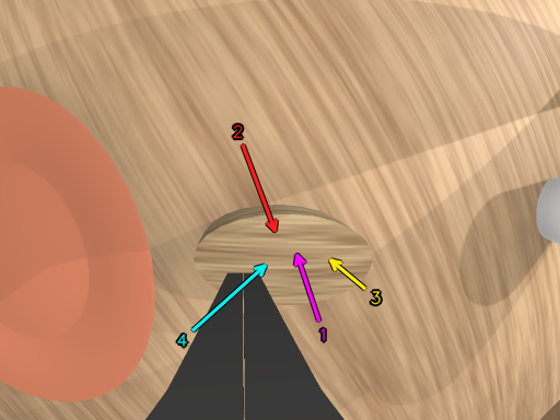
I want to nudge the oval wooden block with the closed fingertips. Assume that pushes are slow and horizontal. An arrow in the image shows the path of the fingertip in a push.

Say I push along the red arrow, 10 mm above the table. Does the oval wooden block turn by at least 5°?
No.

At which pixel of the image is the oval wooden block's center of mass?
(282, 252)

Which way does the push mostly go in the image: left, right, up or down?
down

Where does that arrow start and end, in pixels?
From (243, 145) to (274, 230)
